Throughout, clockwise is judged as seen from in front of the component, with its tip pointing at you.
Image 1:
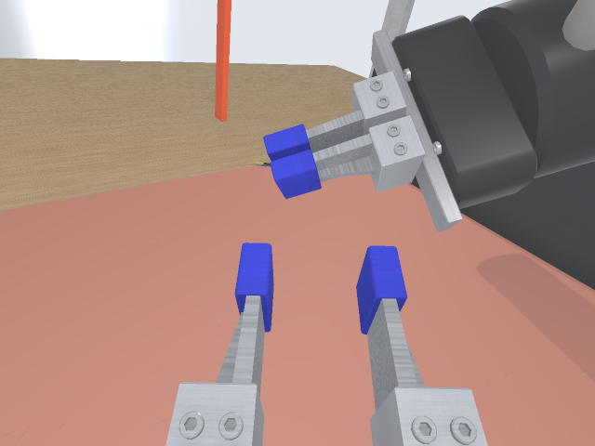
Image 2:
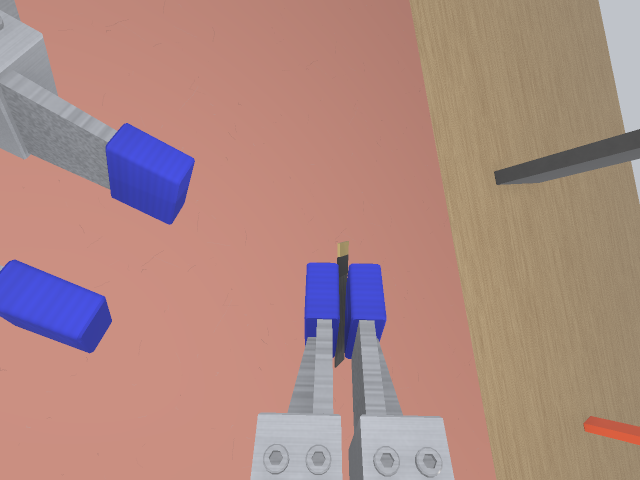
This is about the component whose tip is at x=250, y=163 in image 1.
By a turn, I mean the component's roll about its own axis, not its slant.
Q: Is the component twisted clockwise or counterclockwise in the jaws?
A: clockwise
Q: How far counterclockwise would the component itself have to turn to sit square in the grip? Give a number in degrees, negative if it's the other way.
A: +25
